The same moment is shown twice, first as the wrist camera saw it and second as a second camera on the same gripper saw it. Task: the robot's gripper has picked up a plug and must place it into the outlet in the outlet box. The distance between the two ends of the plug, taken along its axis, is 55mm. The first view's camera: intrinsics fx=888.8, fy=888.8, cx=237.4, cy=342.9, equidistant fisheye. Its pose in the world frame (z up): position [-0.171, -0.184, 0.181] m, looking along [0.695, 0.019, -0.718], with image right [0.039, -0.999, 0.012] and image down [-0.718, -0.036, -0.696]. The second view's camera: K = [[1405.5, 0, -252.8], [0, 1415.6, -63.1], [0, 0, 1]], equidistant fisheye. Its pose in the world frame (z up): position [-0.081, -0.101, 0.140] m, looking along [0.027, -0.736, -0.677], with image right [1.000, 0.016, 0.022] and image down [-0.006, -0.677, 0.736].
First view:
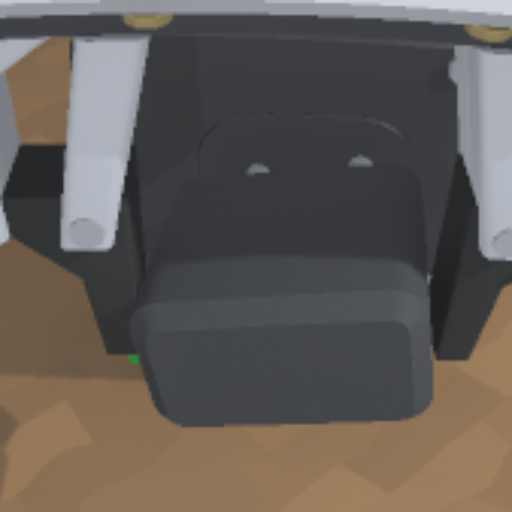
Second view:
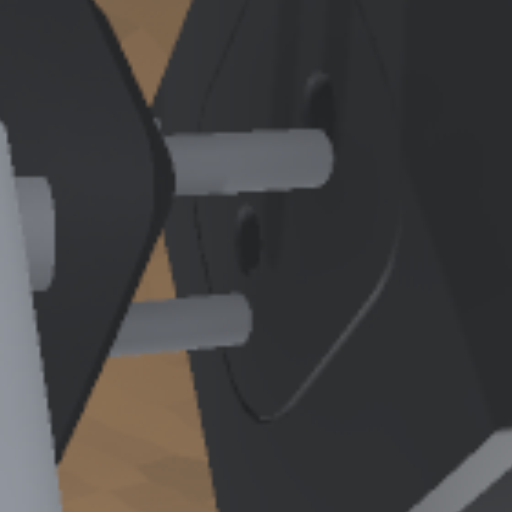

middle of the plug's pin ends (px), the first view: (309, 169)
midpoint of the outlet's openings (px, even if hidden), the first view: (304, 189)
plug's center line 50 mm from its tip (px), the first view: (285, 351)
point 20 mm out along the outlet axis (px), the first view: (306, 257)
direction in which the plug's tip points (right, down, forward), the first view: [0.13, -0.66, 0.74]
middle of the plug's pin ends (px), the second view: (281, 242)
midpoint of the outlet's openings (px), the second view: (281, 181)
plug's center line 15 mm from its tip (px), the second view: (112, 255)
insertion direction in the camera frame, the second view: [1.00, -0.01, 0.03]
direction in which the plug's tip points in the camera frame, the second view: [0.99, 0.01, 0.14]
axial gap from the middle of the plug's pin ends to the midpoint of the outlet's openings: 1.1 mm
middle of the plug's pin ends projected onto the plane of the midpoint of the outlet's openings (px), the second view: (294, 241)
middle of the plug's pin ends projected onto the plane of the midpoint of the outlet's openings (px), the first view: (309, 165)
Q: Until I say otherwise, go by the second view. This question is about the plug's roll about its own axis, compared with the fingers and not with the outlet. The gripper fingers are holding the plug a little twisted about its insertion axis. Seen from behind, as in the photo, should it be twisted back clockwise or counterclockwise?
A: Clockwise
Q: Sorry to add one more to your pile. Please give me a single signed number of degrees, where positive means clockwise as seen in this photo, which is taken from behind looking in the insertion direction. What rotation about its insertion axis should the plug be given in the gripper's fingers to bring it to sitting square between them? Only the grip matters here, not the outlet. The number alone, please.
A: 11
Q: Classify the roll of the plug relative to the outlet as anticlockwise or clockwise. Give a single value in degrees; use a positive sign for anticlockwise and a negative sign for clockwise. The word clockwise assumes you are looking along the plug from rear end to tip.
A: 11
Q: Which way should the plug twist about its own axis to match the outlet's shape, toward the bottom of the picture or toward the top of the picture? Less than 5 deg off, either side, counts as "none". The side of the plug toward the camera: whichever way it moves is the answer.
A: down
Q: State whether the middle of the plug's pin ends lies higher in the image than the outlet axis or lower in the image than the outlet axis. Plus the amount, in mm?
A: lower, 5.0 mm
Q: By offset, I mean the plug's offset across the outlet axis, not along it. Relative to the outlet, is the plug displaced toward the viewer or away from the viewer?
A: Toward the viewer
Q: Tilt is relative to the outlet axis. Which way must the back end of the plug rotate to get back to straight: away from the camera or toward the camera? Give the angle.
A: Away from the camera, 7°
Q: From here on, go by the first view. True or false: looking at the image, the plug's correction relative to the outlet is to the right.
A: False
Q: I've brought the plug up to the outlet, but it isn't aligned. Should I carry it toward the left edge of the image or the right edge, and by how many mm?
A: The left edge, 1.1 mm
